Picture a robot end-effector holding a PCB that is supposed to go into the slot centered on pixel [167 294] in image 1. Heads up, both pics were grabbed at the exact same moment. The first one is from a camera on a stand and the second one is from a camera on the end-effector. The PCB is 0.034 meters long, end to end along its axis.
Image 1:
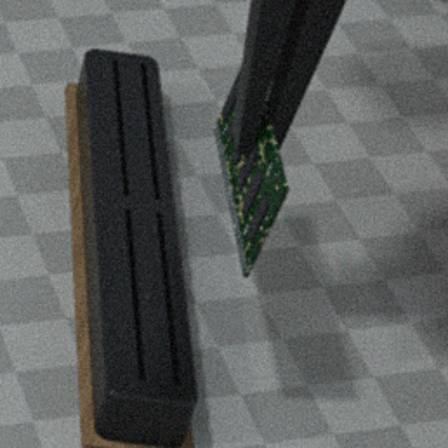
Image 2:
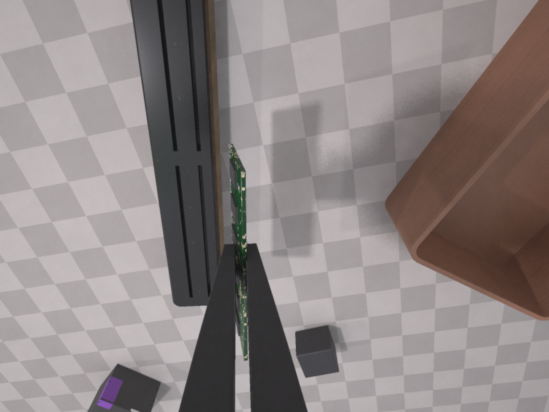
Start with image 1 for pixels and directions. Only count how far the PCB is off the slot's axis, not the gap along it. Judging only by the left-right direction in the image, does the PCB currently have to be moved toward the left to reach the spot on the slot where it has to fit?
Yes
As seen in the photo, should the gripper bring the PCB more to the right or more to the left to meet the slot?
It should bring it more to the left.
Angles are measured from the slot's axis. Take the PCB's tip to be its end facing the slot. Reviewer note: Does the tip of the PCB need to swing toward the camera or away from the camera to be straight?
The tip needs to swing 5° away from the camera.
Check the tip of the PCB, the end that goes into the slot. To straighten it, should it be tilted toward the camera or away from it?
Away from it
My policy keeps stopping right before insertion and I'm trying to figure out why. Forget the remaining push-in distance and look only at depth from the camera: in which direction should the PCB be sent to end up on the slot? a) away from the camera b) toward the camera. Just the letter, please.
b
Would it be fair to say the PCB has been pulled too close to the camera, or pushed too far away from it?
pushed
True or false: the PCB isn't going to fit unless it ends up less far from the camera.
True
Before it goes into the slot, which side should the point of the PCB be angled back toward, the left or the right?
It should be angled back toward the right.
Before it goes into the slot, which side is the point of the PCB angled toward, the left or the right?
It's angled toward the left.
